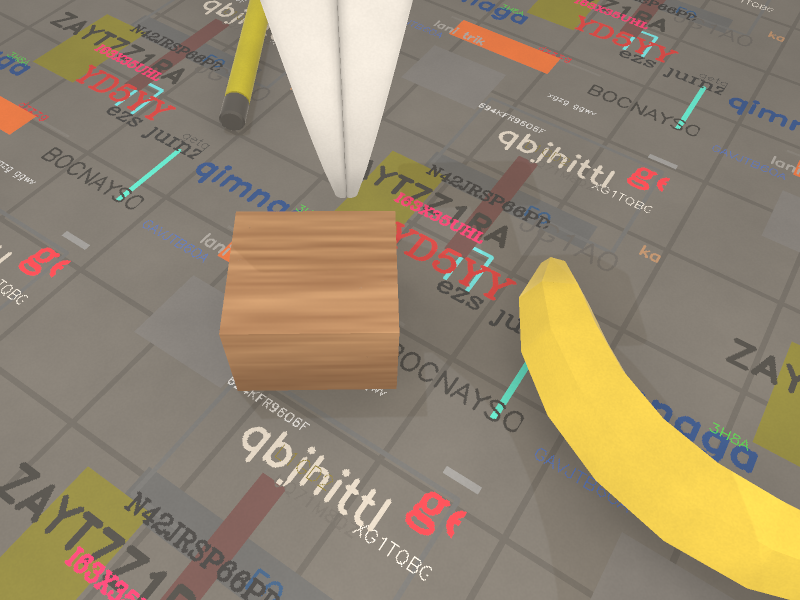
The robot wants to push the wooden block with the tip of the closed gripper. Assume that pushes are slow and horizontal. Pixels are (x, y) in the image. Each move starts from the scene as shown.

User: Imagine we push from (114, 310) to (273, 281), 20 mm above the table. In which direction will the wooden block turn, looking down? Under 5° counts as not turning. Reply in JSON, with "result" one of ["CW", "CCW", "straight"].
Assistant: {"result": "CW"}

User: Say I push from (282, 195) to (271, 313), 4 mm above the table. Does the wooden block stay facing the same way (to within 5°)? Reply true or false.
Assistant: false

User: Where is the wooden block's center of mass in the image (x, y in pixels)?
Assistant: (316, 300)
